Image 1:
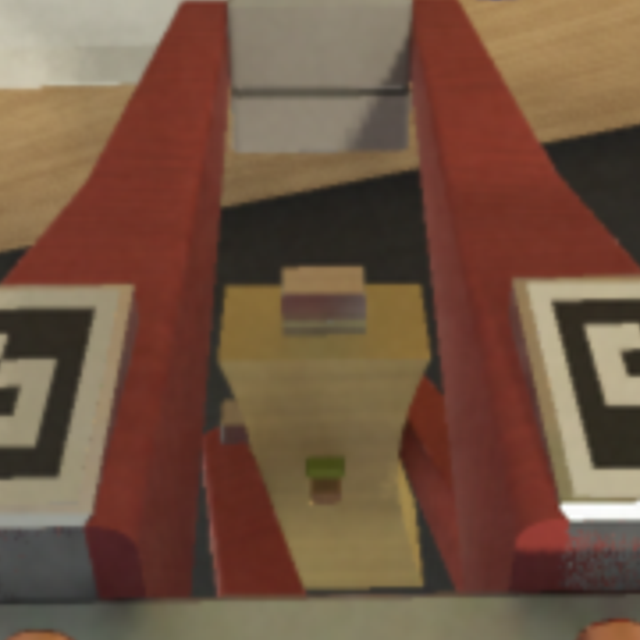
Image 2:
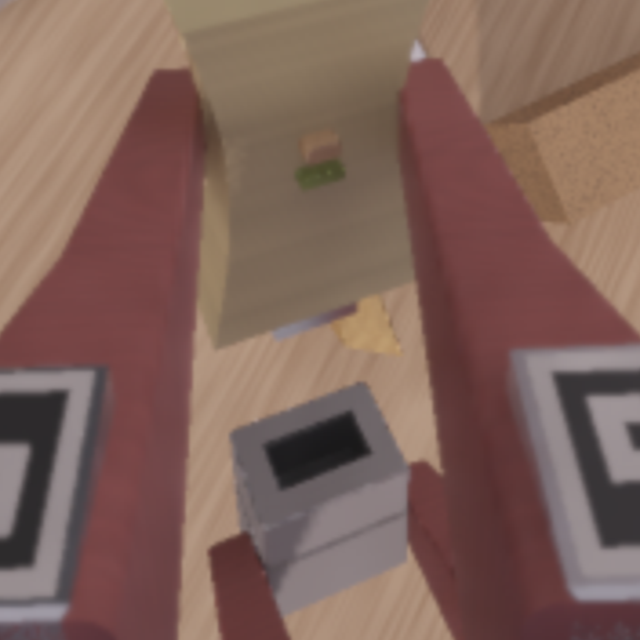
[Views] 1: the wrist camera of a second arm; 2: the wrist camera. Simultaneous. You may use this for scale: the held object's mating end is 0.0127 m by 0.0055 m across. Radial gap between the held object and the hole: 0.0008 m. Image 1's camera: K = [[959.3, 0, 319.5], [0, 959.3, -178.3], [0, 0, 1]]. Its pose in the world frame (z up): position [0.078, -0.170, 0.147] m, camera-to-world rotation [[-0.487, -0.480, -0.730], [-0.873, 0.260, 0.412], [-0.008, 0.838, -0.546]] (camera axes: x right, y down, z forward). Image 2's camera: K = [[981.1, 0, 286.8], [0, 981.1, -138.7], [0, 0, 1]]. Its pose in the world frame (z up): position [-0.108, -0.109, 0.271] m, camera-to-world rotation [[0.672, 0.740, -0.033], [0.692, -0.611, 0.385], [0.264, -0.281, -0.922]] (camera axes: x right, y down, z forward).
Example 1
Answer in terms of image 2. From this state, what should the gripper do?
It's lined up and straight, so push it straight in.
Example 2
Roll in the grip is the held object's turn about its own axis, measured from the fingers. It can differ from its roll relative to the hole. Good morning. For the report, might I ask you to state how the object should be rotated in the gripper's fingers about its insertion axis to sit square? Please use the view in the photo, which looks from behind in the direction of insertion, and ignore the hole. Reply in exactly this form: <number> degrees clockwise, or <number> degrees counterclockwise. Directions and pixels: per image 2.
20 degrees clockwise
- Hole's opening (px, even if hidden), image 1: (320, 116)
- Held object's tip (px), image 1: (323, 280)
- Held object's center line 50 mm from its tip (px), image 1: (326, 516)
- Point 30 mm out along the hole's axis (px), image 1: (323, 284)
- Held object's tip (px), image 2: (310, 312)
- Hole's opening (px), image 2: (317, 449)
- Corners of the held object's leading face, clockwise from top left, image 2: (264, 312), (341, 286), (356, 313), (276, 341)
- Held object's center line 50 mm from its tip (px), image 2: (295, 15)
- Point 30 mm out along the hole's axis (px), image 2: (310, 308)
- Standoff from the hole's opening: 29.2 mm
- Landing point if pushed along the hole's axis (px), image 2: (317, 449)
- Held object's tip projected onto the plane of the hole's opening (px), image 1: (320, 116)
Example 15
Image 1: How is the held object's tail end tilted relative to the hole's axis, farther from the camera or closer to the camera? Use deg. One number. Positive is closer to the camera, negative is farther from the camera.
0
